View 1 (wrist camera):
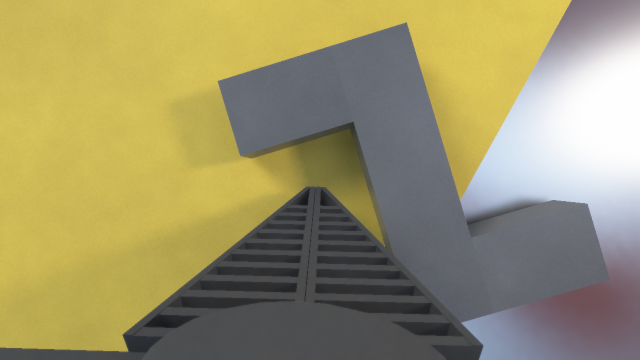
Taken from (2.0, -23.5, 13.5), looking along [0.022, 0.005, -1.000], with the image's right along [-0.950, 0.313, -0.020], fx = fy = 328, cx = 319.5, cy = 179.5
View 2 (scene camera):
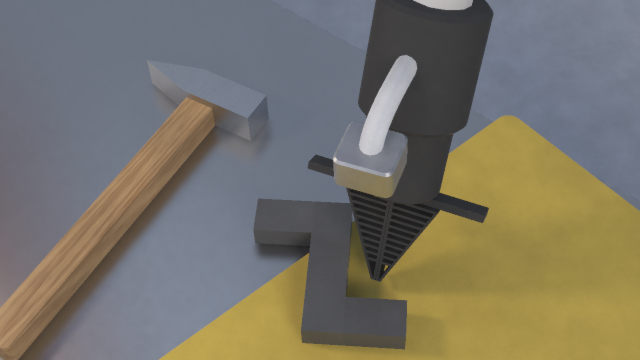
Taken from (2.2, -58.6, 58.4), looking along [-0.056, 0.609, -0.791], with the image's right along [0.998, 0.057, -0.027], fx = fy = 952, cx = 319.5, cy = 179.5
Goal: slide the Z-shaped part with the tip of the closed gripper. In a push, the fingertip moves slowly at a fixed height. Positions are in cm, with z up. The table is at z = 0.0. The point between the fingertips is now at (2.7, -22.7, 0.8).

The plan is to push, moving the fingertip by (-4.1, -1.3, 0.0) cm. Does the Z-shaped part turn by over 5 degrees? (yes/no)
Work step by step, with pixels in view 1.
The push goes from (315, 201) to (406, 134).
In view 1, it goes mostly right.
The center of mass is at (406, 179).
The push's line passes above the center of mass.
Pushing right, above the center of mass, turns it clockwise.
Answer: yes
